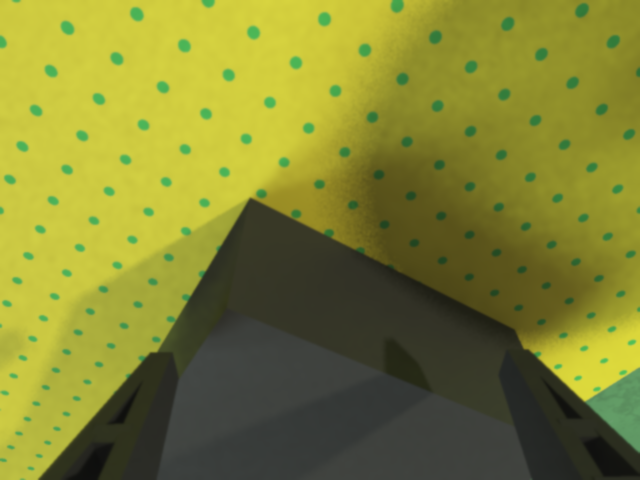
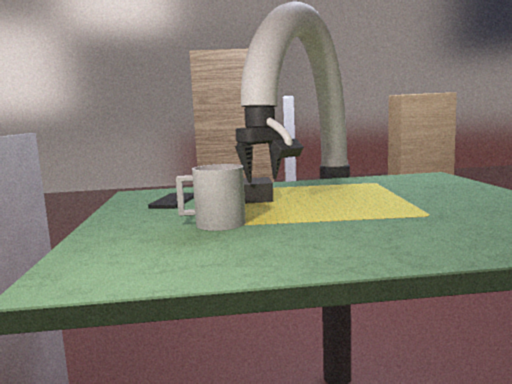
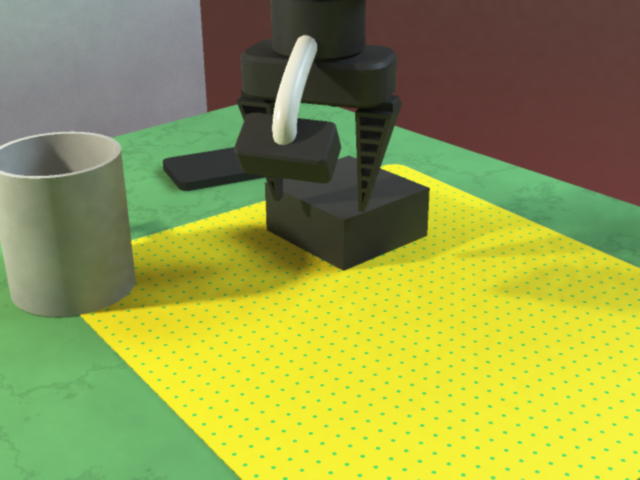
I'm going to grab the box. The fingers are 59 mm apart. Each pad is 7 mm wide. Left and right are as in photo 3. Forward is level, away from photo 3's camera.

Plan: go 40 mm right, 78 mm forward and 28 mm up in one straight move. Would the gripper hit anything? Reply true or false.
false
